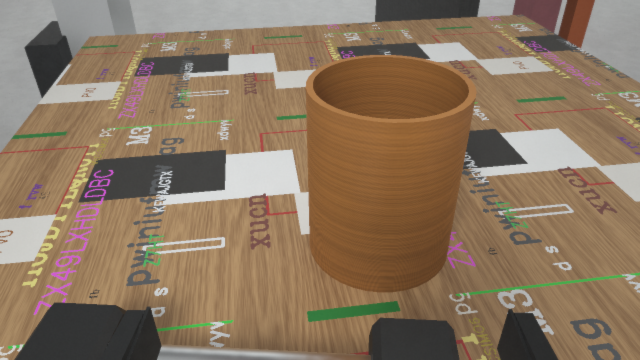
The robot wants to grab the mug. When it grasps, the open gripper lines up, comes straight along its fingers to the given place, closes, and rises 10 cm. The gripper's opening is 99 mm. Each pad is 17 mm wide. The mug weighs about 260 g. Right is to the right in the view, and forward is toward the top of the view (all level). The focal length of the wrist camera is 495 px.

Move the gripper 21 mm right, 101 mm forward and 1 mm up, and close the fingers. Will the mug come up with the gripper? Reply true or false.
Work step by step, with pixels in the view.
Open fingertips: [262, 145] and [480, 145]
Their height above the table: 89 mm
Way in: clear.
The fingers overlap it by 6 mm from their tips.
They only catch its edge, so the first finger pushes it aside.
Answer: false

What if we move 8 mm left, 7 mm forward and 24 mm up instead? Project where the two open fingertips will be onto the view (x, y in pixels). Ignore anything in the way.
[116, 246] and [481, 248]
